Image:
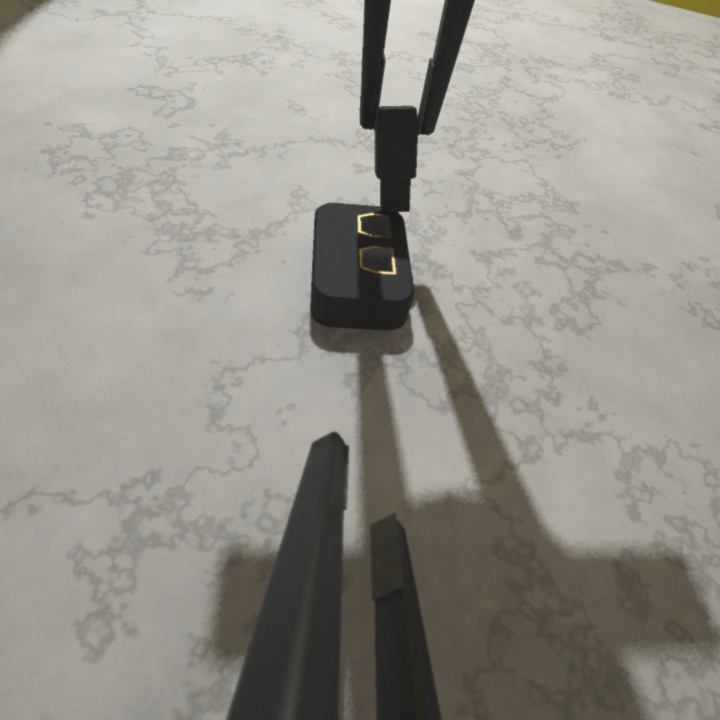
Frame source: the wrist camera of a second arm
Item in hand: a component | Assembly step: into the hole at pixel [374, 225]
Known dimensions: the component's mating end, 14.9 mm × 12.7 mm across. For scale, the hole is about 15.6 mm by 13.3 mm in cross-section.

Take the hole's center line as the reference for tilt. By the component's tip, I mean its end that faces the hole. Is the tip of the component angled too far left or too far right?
Too far right
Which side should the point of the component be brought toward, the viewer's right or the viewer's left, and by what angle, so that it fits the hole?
The viewer's left, 10°
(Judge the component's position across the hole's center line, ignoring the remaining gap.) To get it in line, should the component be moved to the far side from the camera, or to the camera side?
To the camera side, 10 mm.
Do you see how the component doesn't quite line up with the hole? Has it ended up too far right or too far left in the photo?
It's ended up too far right.
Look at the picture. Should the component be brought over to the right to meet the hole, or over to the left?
left
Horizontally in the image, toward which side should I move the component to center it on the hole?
The left.
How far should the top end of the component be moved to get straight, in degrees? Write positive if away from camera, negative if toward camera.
-19°
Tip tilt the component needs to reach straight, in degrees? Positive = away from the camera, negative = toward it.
+19°
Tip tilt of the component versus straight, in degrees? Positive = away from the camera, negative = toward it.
-19°
